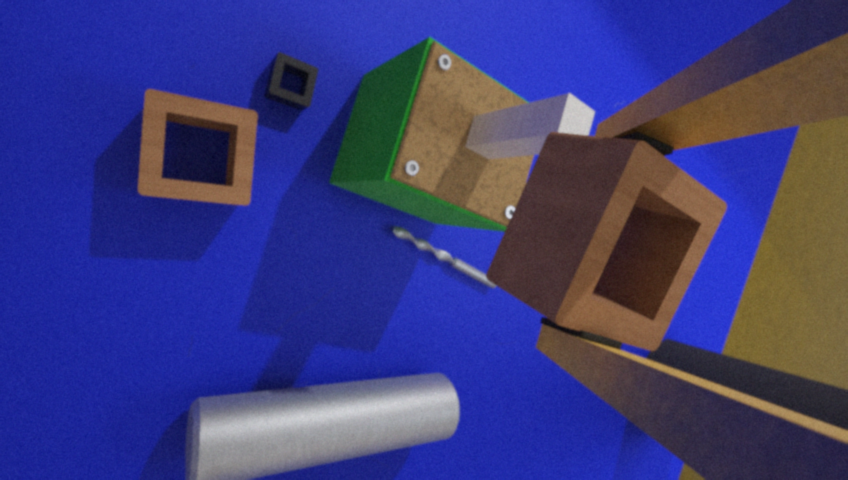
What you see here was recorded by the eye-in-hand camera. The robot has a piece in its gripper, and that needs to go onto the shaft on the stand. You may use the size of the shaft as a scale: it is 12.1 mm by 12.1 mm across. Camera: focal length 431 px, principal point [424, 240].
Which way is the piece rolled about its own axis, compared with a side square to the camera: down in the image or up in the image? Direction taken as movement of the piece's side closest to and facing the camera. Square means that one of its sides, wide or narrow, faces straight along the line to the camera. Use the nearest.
up
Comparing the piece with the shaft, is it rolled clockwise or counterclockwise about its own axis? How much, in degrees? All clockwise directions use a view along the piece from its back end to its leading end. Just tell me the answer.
0 degrees
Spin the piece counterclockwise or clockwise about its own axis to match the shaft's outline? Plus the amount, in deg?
0 degrees
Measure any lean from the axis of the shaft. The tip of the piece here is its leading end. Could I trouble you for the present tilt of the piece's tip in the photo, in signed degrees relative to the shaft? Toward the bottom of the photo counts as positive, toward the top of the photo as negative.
-11°
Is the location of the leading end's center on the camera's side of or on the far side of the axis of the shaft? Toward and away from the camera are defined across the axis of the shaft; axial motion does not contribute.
camera's side
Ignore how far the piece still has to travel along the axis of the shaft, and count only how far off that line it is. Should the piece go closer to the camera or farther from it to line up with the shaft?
Farther
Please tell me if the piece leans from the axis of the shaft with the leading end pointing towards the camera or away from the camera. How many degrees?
5 degrees away
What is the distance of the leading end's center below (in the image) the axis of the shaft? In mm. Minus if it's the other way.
27.1
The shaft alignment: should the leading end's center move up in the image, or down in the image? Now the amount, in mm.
27.1 mm up
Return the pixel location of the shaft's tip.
[576, 122]
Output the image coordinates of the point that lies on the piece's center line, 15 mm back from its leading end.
[620, 248]
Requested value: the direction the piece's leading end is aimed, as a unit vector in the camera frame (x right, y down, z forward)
[-0.45, -0.29, 0.85]
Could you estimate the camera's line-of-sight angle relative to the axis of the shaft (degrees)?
51
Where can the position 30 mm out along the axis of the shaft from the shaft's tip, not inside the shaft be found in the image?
[683, 104]
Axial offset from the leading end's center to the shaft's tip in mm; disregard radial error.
18.6 mm
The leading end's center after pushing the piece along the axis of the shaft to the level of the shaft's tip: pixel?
[511, 224]
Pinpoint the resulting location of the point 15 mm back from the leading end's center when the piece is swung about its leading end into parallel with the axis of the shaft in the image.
[625, 234]
